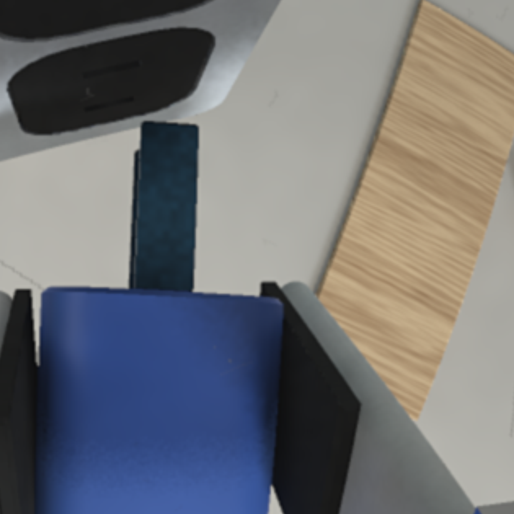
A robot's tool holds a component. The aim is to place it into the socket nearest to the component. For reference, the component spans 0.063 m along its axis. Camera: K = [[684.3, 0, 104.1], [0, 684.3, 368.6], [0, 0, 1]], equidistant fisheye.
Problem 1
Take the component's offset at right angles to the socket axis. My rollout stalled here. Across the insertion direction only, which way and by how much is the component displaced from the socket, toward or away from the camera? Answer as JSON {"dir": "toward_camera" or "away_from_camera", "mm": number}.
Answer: {"dir": "toward_camera", "mm": 2.1}
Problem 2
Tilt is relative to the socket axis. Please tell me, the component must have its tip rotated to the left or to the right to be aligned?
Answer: To the left.
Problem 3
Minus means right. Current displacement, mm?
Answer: -4.6 mm
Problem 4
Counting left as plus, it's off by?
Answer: -4.6 mm
